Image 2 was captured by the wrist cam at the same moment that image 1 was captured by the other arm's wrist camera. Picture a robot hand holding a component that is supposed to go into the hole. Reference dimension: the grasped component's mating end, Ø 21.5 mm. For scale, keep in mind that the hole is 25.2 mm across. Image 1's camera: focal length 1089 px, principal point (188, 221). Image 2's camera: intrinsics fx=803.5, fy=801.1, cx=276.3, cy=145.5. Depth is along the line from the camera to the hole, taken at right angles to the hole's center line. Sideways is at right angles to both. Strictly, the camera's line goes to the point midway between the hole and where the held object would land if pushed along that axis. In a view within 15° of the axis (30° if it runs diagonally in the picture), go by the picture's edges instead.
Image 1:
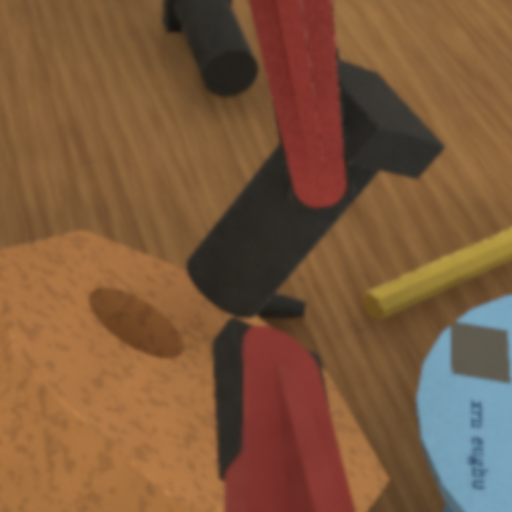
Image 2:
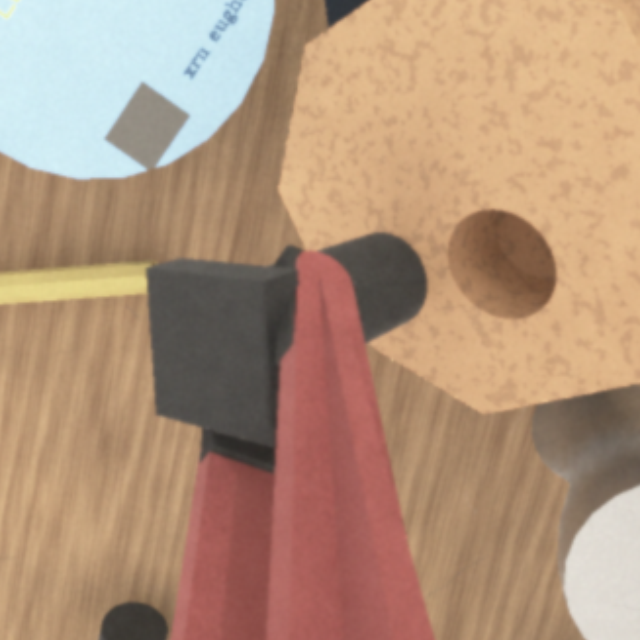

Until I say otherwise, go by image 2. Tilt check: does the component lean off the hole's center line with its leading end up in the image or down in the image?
down
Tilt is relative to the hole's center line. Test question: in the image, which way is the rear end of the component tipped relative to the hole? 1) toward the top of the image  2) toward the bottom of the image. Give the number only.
1
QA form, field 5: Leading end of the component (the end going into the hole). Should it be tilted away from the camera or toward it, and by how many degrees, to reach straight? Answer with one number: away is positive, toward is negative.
-6°
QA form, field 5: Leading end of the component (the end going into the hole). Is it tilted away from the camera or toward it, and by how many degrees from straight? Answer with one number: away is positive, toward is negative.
6°
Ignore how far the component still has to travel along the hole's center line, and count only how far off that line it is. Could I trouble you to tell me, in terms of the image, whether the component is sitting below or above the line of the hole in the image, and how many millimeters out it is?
Above, 11.5 mm
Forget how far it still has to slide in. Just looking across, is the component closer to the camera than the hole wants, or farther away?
farther away
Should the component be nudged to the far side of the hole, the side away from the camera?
No
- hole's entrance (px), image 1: (137, 322)
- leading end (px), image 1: (222, 285)
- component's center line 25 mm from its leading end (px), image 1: (284, 211)
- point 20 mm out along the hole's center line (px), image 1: (181, 253)
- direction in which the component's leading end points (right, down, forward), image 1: [-0.55, 0.71, 0.43]
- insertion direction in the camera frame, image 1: [-0.51, 0.80, 0.32]
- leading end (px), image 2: (384, 279)
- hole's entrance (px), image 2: (499, 264)
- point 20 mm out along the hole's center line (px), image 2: (457, 296)
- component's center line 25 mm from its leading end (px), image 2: (321, 305)
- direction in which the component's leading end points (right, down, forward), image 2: [0.61, -0.08, 0.79]
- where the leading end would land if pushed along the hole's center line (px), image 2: (411, 262)
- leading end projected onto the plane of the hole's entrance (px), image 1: (197, 323)
